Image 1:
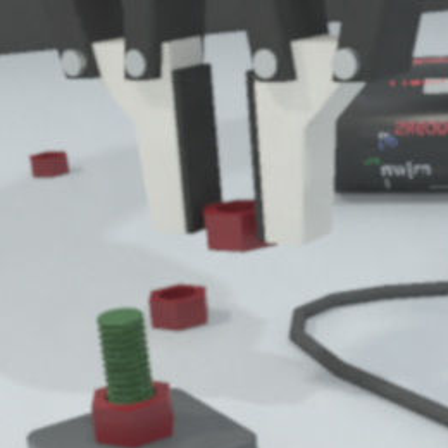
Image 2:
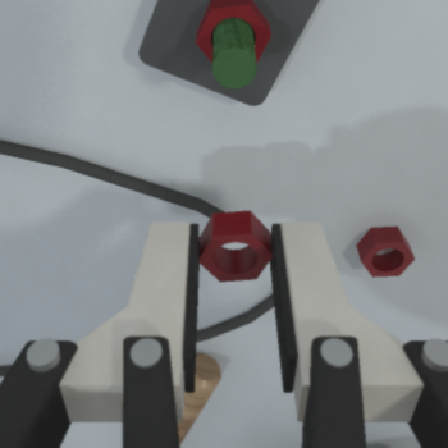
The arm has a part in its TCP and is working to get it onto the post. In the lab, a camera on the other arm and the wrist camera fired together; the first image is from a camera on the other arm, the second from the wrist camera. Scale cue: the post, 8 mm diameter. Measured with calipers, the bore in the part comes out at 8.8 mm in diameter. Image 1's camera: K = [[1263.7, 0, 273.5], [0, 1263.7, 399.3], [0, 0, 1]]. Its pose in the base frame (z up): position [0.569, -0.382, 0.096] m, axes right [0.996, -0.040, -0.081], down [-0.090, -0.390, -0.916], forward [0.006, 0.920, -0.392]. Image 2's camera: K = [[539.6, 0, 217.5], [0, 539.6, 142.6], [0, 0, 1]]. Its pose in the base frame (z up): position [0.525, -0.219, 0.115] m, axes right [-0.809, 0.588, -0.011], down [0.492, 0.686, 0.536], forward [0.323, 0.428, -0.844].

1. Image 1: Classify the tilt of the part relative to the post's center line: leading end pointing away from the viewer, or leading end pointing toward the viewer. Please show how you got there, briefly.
Leading end at (242,243)
10 mm back along its center line: (238,189)
If it were straight, that would be at (237,190)
The difference has a component of 0.5 px away from the viewer
At about 1.34 px/mm, that's 0.5 / 1.34 = 0.4 mm
Its tail end leans asin(0.4 / 10) = 2° that way, so its leading end points toward the viewer
Final answer: toward

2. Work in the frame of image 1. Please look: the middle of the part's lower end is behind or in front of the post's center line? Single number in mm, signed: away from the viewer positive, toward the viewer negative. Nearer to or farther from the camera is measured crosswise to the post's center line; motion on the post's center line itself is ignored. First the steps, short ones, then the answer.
Image 1: leading end at (242,243), post at (120,314)
Image 2: leading end at (234,234), post at (234,69)
Let g be the gap along the axis, d the offset away from image 1's camera, and s the offset to the right in image 1
s ≈ 22.4 mm
In image 1 it looks 10.2 mm out along the axis: 0.95 g + 0.32 d - 0.02 s = 10.2
In image 2 it looks -1.2 mm across the axis (right is positive): 0.6 d - 0.8 s = -1.2
Solving: g = 1.8 mm, d = 27.9 mm
Final answer: 27.9
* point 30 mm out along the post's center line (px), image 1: (94,130)
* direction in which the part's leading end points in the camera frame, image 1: [0.07, 0.93, 0.36]
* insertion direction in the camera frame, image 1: [0.08, 0.92, 0.39]
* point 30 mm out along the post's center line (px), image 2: (238,170)
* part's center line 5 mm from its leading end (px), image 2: (235,252)
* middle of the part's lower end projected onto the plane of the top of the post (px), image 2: (234,228)
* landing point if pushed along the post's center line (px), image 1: (243,252)
